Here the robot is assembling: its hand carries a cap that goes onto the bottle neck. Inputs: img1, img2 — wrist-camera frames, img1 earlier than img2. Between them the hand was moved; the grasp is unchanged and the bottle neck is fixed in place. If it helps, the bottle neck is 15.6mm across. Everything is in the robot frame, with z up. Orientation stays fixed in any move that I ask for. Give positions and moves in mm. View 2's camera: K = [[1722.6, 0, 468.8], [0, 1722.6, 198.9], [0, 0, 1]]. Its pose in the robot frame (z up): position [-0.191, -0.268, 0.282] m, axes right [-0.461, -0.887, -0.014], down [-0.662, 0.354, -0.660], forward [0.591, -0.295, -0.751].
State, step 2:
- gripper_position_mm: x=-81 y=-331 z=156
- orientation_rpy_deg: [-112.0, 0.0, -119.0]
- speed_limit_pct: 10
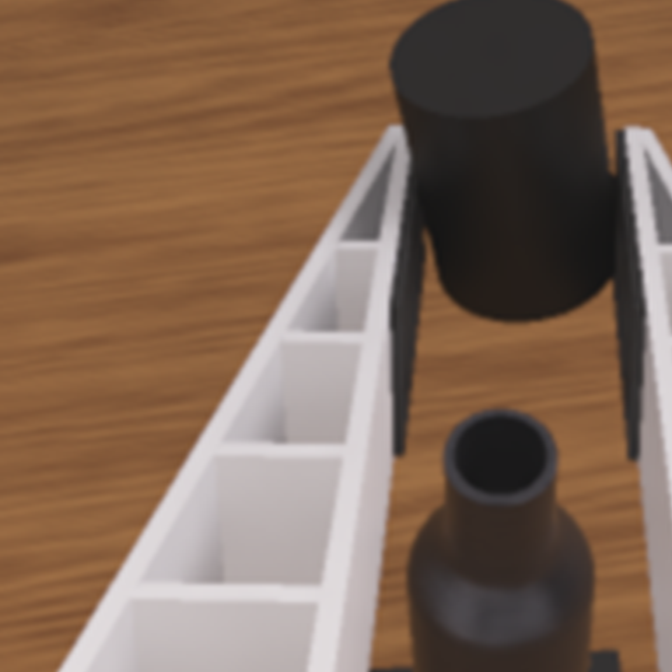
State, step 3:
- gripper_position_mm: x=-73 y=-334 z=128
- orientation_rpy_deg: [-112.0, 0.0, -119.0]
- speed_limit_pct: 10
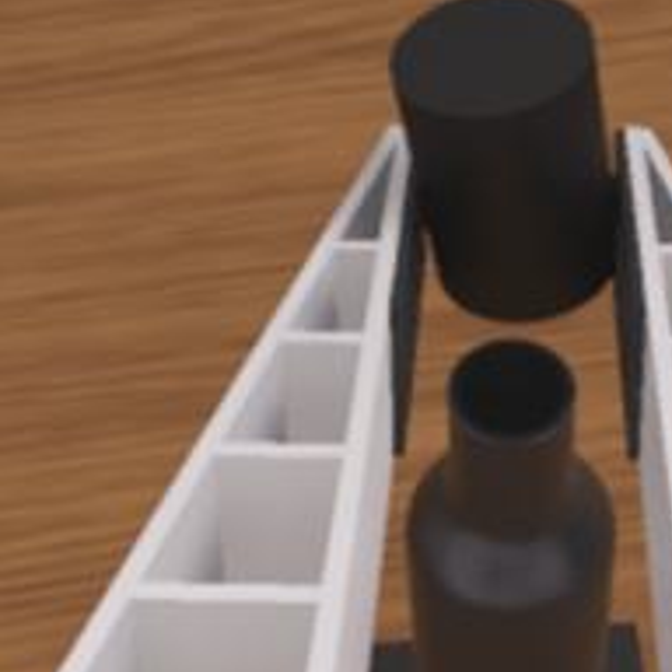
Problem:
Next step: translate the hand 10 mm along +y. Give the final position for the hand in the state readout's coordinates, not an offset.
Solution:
x=-73 y=-324 z=128

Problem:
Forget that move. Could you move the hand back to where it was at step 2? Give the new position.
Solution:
x=-81 y=-331 z=156
